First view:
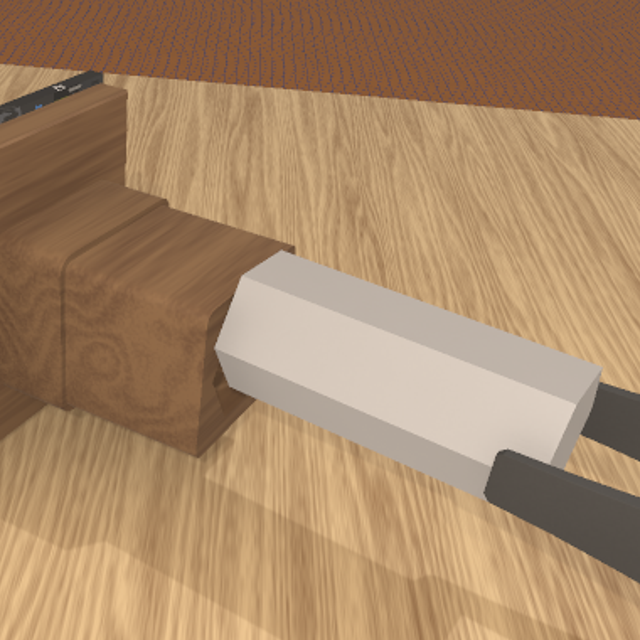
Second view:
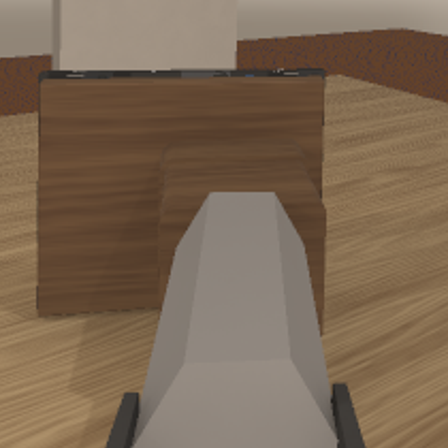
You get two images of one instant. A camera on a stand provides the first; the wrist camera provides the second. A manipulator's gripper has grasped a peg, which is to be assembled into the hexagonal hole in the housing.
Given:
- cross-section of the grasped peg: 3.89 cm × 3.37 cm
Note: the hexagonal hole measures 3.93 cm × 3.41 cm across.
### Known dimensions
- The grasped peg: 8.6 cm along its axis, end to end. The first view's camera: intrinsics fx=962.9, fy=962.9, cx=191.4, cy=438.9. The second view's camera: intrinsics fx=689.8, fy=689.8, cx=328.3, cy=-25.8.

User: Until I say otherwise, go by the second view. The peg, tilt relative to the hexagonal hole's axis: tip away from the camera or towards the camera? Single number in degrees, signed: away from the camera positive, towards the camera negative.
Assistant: 1
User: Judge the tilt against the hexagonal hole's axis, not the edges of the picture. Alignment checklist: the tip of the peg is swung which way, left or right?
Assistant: right
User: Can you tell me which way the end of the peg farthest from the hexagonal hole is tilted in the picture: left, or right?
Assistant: Left
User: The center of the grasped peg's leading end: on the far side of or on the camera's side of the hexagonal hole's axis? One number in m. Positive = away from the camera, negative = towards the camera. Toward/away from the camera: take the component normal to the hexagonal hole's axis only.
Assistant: -0.0113
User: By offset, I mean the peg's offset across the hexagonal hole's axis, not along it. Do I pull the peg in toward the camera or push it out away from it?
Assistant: Push it out away from the camera, 11.3 mm.
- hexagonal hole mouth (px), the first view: [247, 350]
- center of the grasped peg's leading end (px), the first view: [254, 319]
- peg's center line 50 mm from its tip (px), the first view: [425, 388]
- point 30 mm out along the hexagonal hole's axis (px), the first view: [346, 386]
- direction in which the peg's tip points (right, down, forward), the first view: [-0.81, -0.39, 0.43]
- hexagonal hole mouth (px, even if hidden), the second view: [244, 278]
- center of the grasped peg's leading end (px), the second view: [240, 245]
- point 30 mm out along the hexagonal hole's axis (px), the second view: [253, 332]
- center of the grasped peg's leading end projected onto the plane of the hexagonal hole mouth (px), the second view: [240, 243]
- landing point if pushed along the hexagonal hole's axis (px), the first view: [248, 317]
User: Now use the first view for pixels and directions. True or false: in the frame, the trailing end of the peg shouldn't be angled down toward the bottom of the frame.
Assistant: True
